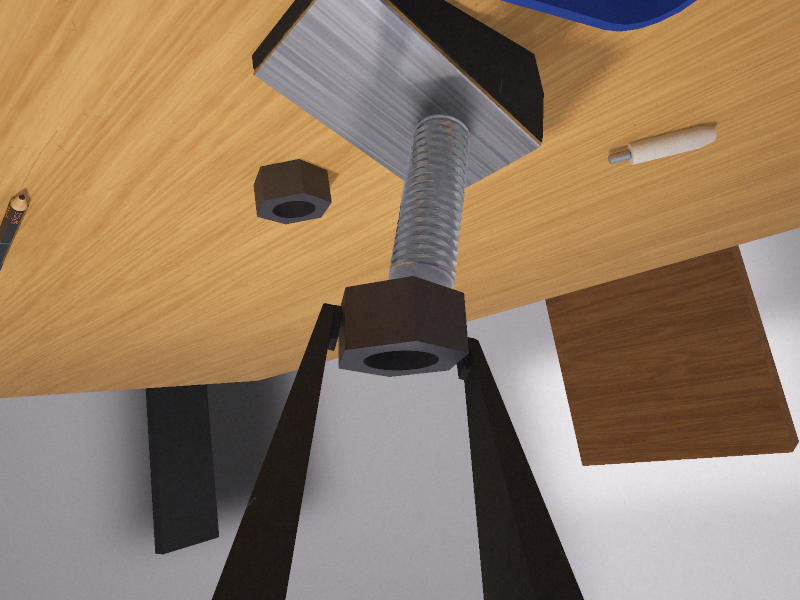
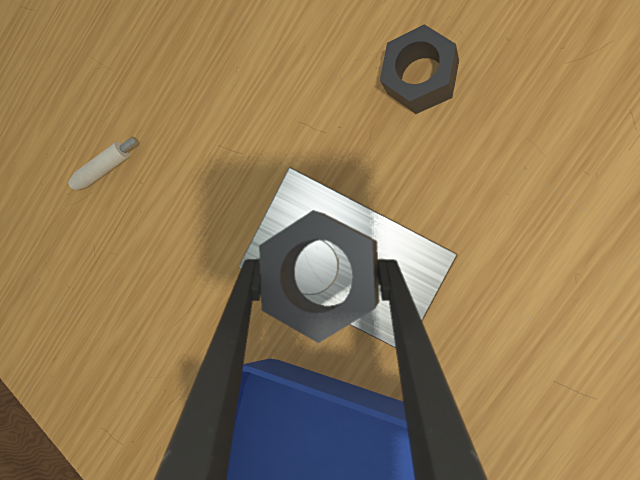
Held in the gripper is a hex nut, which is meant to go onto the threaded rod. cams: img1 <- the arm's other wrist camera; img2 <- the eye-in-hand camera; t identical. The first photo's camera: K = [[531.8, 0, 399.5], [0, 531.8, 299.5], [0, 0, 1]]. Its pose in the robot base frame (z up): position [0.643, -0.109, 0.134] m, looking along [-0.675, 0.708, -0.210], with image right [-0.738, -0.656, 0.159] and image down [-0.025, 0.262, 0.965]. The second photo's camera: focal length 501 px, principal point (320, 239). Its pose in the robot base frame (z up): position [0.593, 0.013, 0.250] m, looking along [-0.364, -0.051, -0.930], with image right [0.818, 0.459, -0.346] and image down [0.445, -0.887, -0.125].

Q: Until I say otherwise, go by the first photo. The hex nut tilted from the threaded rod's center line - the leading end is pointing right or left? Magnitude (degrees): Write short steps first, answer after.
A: Leading end at (399, 302)
10 mm back along its center line: (400, 336)
If it were straight, that would be at (394, 334)
The difference has a component of 6.5 px right
At about 3.67 px/mm, that's 6.5 / 3.67 = 1.8 mm
Its tail end leans asin(1.8 / 10) = 10° that way, so its leading end points left
Answer: Left, 10°
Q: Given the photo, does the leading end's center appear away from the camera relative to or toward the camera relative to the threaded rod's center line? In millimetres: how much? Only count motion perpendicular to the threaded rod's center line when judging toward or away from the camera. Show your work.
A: Leading end at (399, 302), threaded rod at (420, 282)
Gap along the axis ≈ 8.4 mm
Pushed straight on, it lands at (403, 276)
Its miss has a component of 3.5 px toward the camera
Scale that way ≈ 1.71 px/mm
Offset = 3.5 / 1.71 = 2.0 mm
Answer: Toward, 2.0 mm
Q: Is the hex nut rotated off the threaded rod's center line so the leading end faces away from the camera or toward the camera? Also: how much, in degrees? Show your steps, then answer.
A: If it were straight, the hex nut would be seen about 63° from end-on
It's seen about 69° from end-on
Its tail end leans 69 - 63 = 6° away from the camera, so its leading end points toward the camera
Answer: Toward, 6°
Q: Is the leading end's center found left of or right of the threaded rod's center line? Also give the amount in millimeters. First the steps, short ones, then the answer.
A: Leading end at (399, 302), threaded rod at (420, 282)
Gap along the axis ≈ 8.4 mm
Pushed straight on, it lands at (403, 276)
Its miss has a component of 18.2 px left
Scale that way ≈ 3.46 px/mm
Offset = 18.2 / 3.46 = 5.3 mm
Answer: Left, 5.3 mm
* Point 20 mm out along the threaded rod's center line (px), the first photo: (411, 345)
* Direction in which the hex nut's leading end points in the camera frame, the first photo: [-0.03, -0.93, 0.36]
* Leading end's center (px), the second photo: (326, 272)
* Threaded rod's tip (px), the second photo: (309, 266)
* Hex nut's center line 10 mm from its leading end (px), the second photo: (320, 274)
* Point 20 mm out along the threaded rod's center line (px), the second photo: (307, 274)
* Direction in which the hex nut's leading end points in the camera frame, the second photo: [0.19, 0.00, 0.98]
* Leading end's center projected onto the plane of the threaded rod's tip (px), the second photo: (326, 269)
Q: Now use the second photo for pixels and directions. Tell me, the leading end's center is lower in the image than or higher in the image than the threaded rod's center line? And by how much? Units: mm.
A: Lower, 1.0 mm
